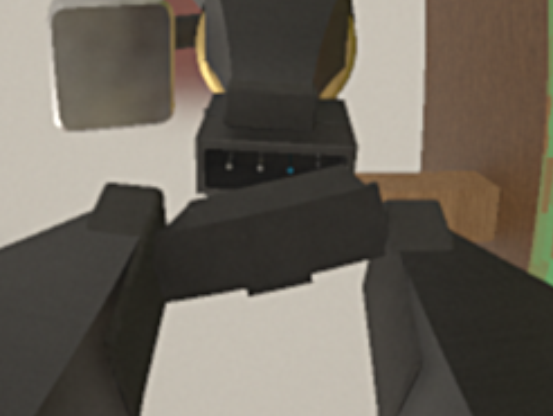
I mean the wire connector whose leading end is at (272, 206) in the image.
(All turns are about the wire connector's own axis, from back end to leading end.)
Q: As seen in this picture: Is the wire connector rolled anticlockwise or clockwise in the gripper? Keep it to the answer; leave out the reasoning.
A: Anticlockwise
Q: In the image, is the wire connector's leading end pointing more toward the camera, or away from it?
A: Away
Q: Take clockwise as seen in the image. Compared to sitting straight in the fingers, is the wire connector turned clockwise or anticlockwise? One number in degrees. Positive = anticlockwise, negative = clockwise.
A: +17
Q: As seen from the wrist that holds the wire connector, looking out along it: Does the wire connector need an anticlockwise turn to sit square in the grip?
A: No
